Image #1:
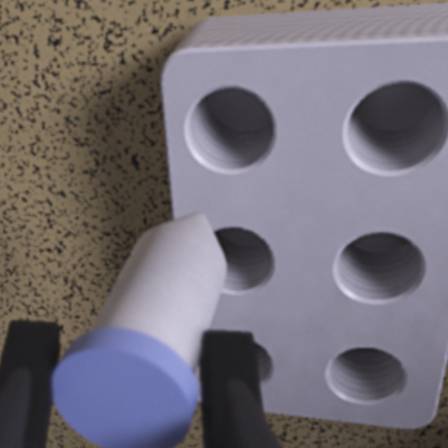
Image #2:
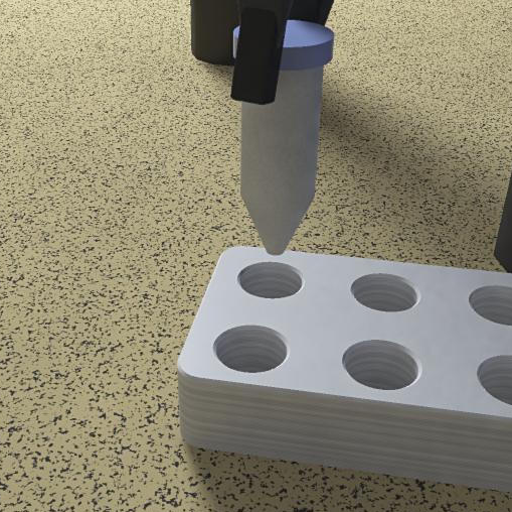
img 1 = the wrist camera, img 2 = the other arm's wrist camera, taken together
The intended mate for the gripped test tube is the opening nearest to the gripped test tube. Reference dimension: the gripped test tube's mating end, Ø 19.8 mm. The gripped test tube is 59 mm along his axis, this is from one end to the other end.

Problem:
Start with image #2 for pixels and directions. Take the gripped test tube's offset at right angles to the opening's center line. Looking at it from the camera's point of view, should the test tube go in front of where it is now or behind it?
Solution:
behind
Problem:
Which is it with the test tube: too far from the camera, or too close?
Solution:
Too close to the camera, 2 mm.
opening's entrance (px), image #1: [229, 131]
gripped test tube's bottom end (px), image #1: [197, 222]
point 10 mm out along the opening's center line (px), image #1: [222, 148]
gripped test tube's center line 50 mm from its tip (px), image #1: [135, 367]
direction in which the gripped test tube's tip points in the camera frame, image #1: [0.30, -0.61, 0.73]
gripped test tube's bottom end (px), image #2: [275, 251]
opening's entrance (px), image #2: [251, 347]
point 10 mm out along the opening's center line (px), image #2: [252, 321]
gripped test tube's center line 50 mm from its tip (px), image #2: [282, 72]
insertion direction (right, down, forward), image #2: [-0.01, 0.83, 0.55]
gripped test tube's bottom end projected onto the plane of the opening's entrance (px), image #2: [271, 352]
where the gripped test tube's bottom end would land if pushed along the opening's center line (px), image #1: [225, 154]
